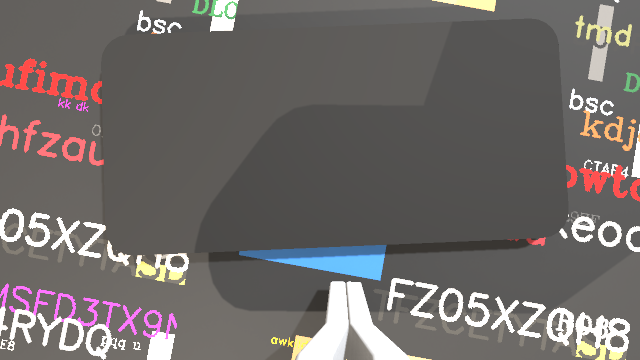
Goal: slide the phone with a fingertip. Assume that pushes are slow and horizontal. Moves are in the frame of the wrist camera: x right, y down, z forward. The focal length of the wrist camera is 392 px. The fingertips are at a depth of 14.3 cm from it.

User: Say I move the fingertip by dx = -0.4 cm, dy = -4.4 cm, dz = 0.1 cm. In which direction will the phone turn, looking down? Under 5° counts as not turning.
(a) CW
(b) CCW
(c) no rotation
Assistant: c
